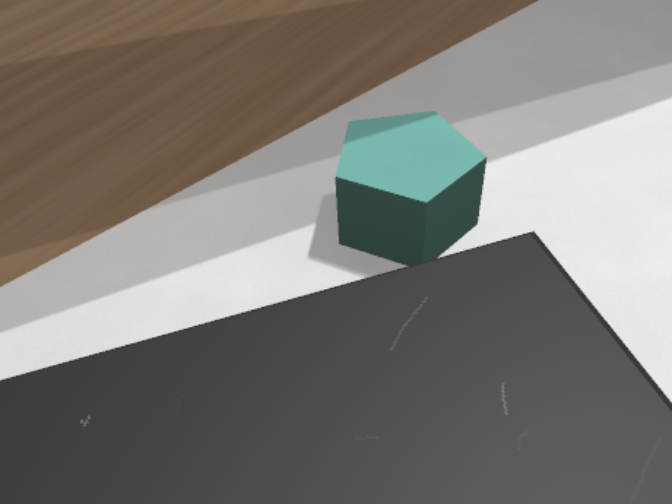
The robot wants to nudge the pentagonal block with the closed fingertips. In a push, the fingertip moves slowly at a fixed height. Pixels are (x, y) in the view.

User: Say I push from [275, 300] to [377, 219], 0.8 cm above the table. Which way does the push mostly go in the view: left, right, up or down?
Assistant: right

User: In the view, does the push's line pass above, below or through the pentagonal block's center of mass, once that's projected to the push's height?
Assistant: Through it

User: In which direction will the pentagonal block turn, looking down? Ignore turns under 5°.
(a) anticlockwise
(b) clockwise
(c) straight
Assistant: c
